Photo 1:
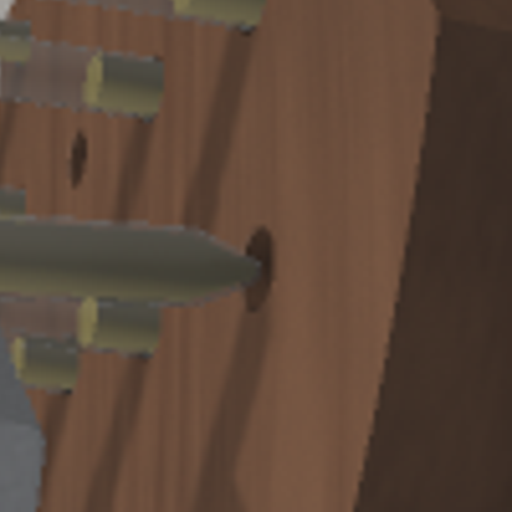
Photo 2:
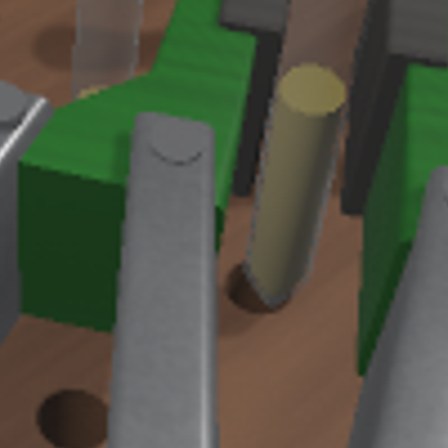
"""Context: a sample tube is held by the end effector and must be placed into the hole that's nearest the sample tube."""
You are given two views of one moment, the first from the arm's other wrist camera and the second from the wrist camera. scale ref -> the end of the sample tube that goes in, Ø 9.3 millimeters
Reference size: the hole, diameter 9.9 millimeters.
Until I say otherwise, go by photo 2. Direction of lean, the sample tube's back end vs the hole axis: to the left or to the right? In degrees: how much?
1.5° left
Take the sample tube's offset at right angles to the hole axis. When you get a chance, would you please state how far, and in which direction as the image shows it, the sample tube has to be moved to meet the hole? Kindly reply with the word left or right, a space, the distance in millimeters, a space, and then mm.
left 2 mm
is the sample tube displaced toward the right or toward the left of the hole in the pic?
toward the right
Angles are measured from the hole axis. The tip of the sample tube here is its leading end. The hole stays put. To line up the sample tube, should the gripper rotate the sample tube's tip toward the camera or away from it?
Rotate the tip 2.8° toward the camera.
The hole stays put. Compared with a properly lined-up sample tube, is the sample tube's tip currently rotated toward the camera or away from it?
The tip is rotated 2.8° away from the camera.
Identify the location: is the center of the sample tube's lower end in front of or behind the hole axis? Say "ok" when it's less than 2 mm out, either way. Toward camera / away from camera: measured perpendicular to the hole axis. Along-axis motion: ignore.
In front
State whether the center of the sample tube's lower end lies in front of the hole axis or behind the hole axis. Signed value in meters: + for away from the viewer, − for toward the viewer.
-0.003
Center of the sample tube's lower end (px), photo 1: [257, 271]
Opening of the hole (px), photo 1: [255, 268]
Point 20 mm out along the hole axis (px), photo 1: [100, 249]
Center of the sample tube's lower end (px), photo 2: [271, 299]
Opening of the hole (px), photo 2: [259, 285]
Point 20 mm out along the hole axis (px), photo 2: [278, 202]
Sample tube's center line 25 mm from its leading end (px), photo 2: [291, 199]
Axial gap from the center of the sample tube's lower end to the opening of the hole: 0.001 m
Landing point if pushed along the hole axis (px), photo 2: [270, 305]
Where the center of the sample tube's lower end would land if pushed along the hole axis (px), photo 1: [268, 272]
